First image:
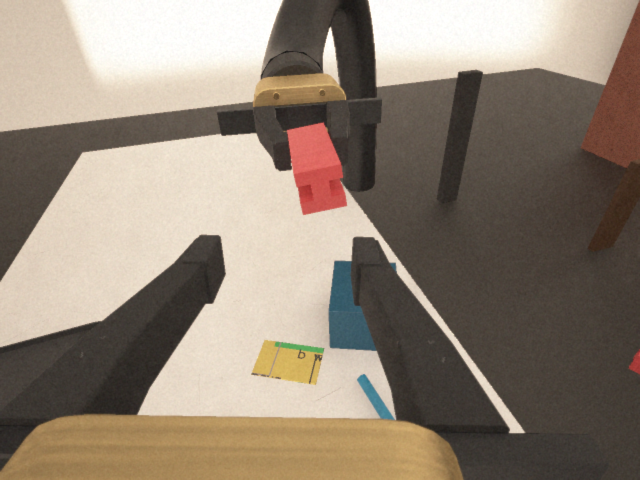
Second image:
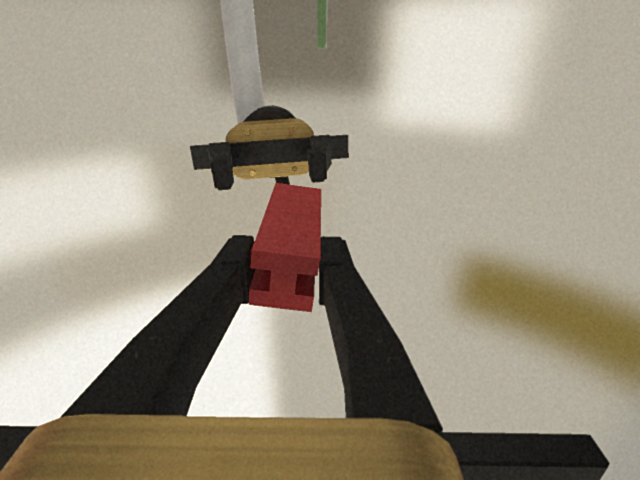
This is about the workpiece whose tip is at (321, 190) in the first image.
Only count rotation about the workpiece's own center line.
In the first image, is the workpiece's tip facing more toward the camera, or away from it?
toward

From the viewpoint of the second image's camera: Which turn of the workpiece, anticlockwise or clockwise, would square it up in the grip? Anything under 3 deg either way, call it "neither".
anticlockwise

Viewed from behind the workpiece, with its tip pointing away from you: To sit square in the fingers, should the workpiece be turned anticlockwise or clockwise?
anticlockwise

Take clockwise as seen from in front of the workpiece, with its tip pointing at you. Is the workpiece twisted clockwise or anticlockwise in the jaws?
anticlockwise

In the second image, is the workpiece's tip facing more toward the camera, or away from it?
away

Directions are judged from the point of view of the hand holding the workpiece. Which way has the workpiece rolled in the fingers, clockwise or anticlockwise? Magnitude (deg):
clockwise, 7 deg
